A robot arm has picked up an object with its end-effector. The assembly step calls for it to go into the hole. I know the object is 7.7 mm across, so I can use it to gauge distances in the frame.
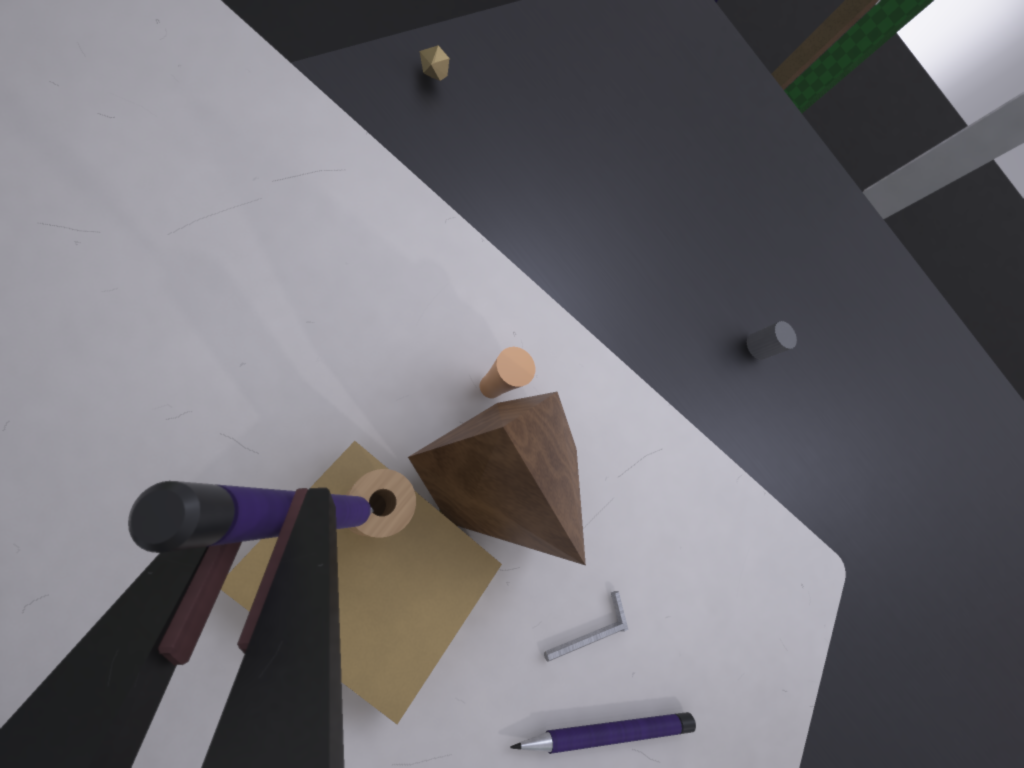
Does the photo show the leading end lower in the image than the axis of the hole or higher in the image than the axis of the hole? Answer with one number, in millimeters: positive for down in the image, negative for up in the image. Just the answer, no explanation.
2.5
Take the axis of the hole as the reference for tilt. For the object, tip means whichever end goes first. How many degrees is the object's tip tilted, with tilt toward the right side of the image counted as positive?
20°
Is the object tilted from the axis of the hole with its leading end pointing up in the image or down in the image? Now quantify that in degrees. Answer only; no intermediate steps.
up, 3°
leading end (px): (372, 510)
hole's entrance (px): (382, 502)
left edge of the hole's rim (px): (368, 502)
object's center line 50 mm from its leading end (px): (305, 512)
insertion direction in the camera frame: [-0.38, 0.28, 0.88]
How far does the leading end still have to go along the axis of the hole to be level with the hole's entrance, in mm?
Can't tell exactly when looking along the axis: roughly 0 to 14 mm. A side view would help.
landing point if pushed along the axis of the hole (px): (371, 511)
